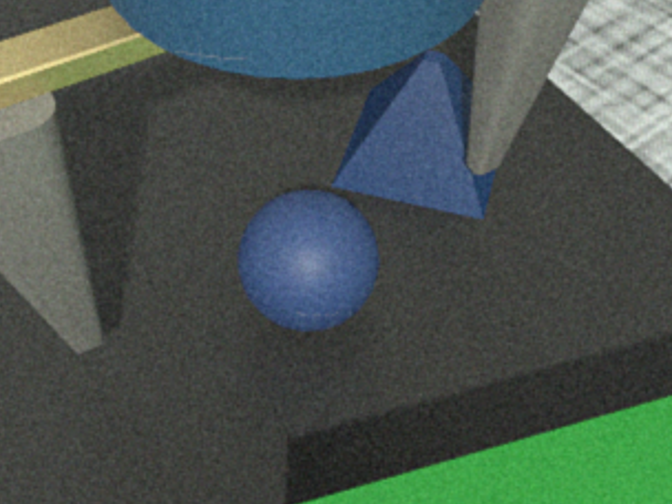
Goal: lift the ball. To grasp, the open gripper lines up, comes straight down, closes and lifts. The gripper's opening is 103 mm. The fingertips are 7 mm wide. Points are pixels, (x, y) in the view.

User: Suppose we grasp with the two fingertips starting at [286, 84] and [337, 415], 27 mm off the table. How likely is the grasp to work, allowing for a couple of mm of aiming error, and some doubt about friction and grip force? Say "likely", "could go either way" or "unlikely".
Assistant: could go either way
